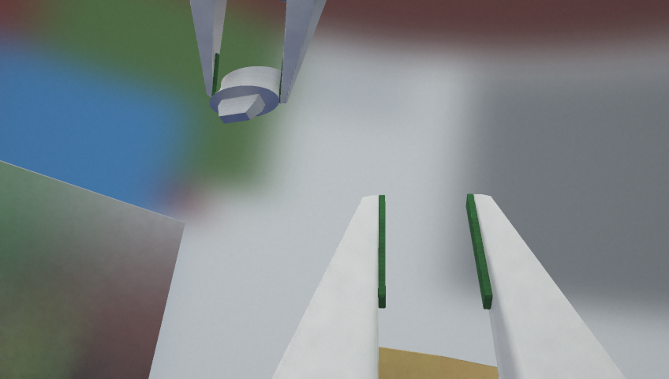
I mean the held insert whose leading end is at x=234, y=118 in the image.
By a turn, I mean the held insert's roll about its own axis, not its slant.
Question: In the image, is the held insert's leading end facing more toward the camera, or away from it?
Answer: toward
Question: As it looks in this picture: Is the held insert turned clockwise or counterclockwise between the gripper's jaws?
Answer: counterclockwise
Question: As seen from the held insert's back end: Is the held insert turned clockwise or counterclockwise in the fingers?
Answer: clockwise
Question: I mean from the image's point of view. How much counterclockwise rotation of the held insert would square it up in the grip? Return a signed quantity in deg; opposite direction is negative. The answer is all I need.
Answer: -16.1
